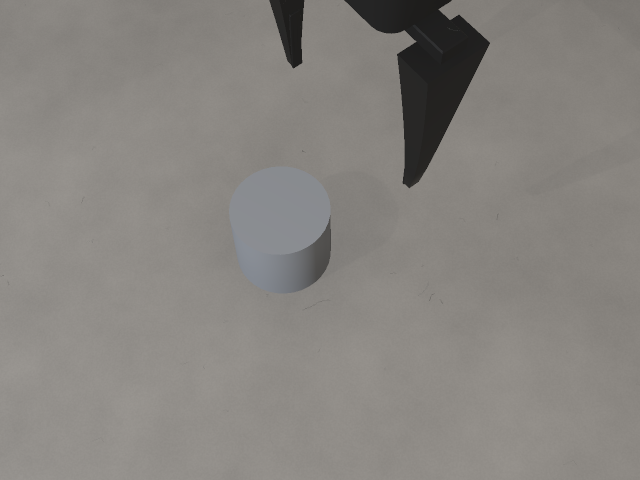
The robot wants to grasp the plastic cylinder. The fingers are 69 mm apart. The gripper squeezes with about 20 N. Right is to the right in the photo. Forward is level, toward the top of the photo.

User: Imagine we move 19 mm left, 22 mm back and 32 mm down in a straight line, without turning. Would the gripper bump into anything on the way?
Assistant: No.
